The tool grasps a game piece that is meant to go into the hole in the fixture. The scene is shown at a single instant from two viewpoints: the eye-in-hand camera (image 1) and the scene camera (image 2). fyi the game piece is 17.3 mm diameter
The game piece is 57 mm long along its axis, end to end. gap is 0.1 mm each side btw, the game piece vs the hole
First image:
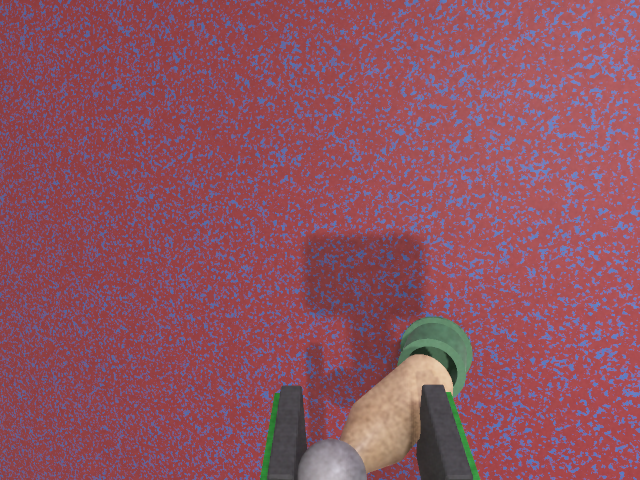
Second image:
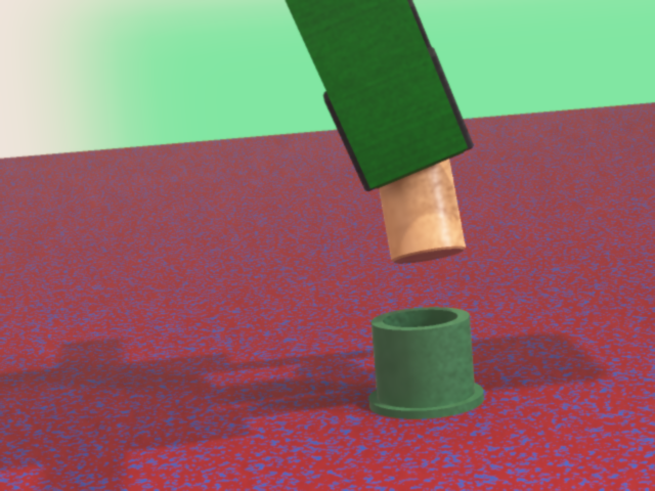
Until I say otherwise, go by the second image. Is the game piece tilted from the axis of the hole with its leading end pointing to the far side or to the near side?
near side
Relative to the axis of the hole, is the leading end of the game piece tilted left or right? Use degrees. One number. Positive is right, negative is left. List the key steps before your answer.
Leading end at (428, 256)
10 mm back along its center line: (421, 214)
If it were straight, that would be at (425, 213)
The difference has a component of 4.3 px left
At about 4.35 px/mm, that's 4.3 / 4.35 = 1.0 mm
Its tail end leans asin(1.0 / 10) = 6° that way, so its leading end points right
Answer: 6
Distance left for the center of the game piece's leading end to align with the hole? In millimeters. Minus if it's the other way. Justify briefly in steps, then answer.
Leading end at (428, 256), hole at (420, 318)
Gap along the axis ≈ 14.4 mm
Pushed straight in, it lands at (433, 317)
Its miss has a component of 13.1 px right
Scale that way ≈ 4.31 px/mm
Offset = 13.1 / 4.31 = 3.0 mm
Answer: 3.0
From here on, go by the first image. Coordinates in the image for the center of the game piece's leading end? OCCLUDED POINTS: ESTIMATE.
(426, 380)
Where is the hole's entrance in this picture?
(430, 370)
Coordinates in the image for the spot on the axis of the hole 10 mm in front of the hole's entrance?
(427, 383)
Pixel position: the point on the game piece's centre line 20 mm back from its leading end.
(396, 411)
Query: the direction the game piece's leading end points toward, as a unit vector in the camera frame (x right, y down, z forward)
[0.62, -0.17, 0.77]
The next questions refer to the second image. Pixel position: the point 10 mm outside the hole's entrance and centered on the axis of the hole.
(416, 276)
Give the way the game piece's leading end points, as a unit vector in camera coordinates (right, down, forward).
[0.16, 0.98, -0.14]
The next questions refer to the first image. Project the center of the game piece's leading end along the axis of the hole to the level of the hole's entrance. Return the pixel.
(431, 362)
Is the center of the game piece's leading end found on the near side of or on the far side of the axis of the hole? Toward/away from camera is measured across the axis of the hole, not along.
near side
